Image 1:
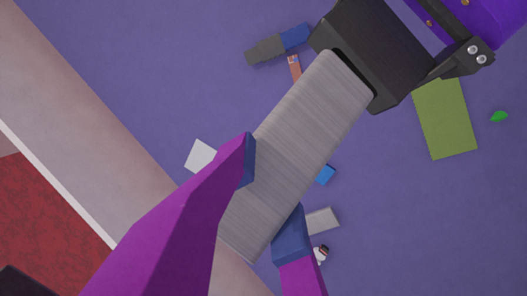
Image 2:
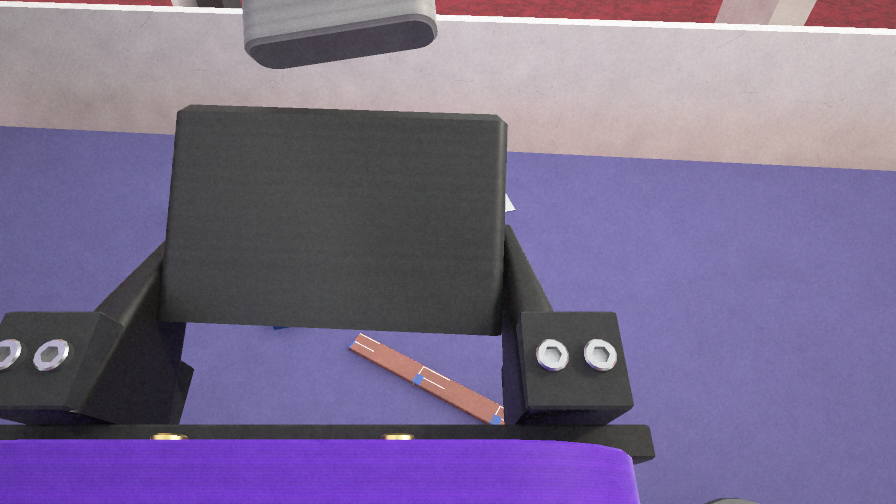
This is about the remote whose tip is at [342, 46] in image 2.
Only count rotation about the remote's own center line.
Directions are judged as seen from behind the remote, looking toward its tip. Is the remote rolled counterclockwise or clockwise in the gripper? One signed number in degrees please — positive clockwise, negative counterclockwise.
-17
